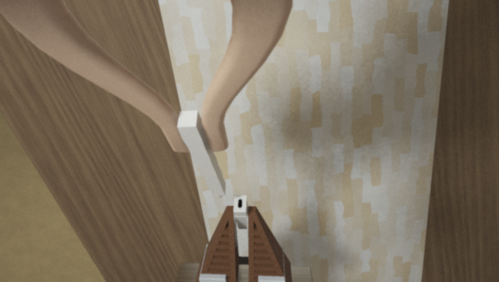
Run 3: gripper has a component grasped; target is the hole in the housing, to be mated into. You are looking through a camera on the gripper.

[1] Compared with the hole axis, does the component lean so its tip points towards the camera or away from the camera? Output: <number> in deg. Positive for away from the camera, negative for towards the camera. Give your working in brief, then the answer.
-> If it were straight, the component would be seen about 22° from end-on
It's seen about 23° from end-on
Its rear end leans 23 - 22 = 1° away from the camera, so its tip points towards the camera
So: -1
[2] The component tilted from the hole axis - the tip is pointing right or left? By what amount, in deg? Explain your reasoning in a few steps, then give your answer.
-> Tip at (221, 194)
50 mm back along its center line: (201, 149)
If it were straight, that would be at (205, 149)
The difference has a component of 4.0 px left
At about 2.56 px/mm, that's 4.0 / 2.56 = 1.6 mm
Its rear end leans asin(1.6 / 50) = 2° that way, so its tip points right
So: 2° right
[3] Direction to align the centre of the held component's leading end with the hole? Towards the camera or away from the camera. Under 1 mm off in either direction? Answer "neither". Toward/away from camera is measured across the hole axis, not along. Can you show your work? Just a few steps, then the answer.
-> Tip at (221, 194), hole at (240, 203)
Gap along the axis ≈ 9.5 mm
Pushed straight in, it lands at (223, 199)
Its miss has a component of 8.5 px away from the camera
Scale that way ≈ 1.67 px/mm
Offset = 8.5 / 1.67 = 5.1 mm
So: towards
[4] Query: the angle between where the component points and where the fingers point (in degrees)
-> 2
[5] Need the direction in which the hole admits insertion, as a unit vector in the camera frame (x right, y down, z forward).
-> [0.04, 0.51, 0.86]
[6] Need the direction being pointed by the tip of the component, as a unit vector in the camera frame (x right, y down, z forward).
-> [0.08, 0.52, 0.85]
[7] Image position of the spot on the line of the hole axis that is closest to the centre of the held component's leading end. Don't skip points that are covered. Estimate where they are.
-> (238, 197)
